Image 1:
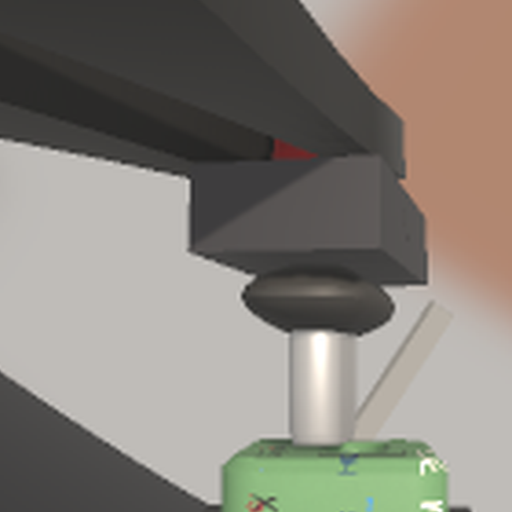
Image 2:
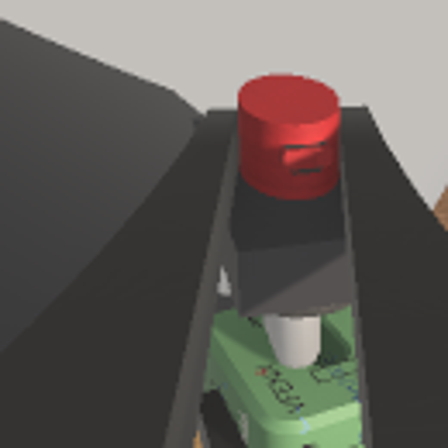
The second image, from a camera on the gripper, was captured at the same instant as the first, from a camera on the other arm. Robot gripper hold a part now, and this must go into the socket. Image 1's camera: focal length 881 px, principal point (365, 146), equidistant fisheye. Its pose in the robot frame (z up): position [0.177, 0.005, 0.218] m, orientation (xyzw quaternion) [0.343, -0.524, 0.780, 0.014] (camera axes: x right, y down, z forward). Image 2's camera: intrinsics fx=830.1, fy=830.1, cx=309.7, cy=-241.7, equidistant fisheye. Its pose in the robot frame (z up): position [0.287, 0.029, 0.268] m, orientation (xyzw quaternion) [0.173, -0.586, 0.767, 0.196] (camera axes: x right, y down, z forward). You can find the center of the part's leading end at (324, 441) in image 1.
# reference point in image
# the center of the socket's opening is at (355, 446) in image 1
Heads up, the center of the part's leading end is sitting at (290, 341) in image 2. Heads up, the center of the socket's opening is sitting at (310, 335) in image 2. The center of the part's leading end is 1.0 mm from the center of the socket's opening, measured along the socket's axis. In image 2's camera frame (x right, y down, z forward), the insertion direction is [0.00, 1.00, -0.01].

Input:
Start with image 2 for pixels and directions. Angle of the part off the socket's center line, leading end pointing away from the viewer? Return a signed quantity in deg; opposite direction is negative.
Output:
0
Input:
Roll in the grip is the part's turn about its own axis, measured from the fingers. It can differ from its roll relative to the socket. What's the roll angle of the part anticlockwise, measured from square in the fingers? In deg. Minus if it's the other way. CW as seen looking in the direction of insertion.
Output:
15
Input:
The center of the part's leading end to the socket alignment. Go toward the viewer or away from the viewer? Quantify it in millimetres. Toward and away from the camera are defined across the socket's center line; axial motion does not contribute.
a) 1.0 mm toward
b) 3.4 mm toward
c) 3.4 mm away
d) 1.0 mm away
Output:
c
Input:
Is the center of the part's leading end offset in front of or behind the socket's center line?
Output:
In front
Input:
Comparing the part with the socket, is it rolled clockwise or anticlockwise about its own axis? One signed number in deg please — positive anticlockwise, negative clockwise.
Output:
-11
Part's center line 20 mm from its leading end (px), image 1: (324, 323)
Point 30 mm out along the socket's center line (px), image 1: (355, 271)
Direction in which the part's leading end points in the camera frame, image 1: [0.00, 0.97, -0.26]
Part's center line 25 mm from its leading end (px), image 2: (289, 244)
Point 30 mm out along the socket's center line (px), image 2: (311, 219)
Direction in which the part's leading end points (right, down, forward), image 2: [0.00, 1.00, -0.02]
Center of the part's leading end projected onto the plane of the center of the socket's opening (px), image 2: (290, 345)
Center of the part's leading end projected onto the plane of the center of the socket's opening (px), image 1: (324, 447)
